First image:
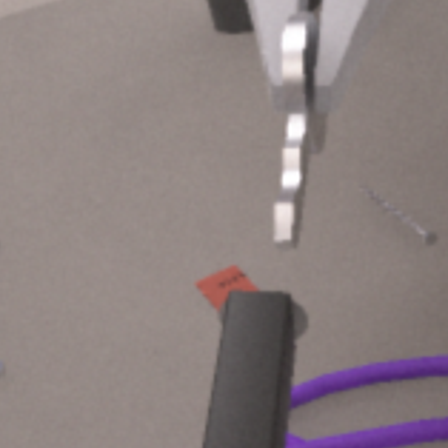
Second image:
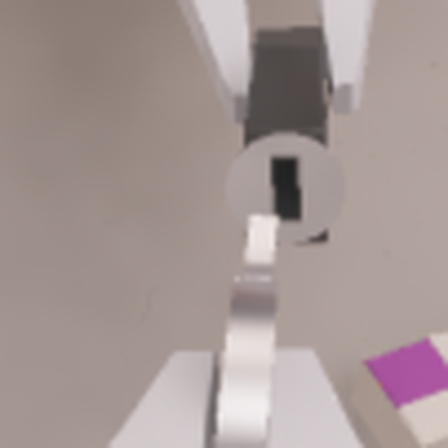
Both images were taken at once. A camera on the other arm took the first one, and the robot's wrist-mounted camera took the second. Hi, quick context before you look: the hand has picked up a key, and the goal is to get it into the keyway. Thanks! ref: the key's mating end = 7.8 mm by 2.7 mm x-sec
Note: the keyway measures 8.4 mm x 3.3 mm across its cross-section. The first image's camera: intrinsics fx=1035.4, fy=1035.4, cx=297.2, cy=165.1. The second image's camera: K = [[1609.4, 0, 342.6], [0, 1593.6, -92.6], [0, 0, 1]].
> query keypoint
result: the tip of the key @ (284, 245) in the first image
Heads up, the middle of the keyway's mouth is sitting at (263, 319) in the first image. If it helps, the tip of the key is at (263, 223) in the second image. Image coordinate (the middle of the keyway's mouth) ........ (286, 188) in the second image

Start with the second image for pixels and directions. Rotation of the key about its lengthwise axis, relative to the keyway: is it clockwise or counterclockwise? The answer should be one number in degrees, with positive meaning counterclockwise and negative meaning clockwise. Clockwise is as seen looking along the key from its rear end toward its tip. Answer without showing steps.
-7
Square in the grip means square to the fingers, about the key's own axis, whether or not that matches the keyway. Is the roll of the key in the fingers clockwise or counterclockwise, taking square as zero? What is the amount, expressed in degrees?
clockwise, 6 deg
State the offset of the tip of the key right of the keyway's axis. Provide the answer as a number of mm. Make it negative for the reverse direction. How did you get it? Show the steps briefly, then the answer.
Tip at (263, 223), keyway at (286, 188)
Gap along the axis ≈ 13.0 mm
Pushed straight in, it lands at (267, 172)
Its miss has a component of 19.7 px left
Scale that way ≈ 8.73 px/mm
Offset = 19.7 / 8.73 = 2.3 mm
Answer: -2.3
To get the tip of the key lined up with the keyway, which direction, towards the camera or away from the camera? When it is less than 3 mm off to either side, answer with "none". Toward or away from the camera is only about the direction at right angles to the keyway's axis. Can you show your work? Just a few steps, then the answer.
The second image: tip at (263, 223), keyway at (286, 188)
The first image: tip at (284, 245), keyway at (263, 319)
Let g be the gap along the axis, d the offset away from the second image's camera, and s the offset to the right in the second image
s ≈ -2.3 mm
In the second image it looks 3.8 mm out along the axis: 0.42 g + 0.91 d + 0.01 s = 3.8
In the first image it looks 11.9 mm out along the axis: 0.81 g - 0.57 d - 0.14 s = 11.9
Solving: g = 13.0 mm, d = -1.8 mm
Answer: none
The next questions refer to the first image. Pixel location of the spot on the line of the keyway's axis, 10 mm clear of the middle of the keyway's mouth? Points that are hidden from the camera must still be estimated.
(270, 267)
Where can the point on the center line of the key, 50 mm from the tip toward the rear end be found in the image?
(311, 48)
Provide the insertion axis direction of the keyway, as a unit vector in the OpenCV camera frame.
[-0.08, 0.71, -0.70]
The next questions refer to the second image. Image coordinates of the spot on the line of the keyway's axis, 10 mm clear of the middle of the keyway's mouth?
(284, 228)
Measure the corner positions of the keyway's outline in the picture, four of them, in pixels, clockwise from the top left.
(270, 155), (299, 154), (301, 221), (273, 222)
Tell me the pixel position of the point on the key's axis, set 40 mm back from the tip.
(241, 440)
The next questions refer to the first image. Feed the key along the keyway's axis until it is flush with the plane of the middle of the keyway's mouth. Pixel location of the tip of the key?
(275, 311)
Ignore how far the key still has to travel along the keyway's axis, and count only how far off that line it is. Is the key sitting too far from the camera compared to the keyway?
No
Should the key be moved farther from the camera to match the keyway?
Yes
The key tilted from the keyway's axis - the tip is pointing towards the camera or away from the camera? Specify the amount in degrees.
0 deg
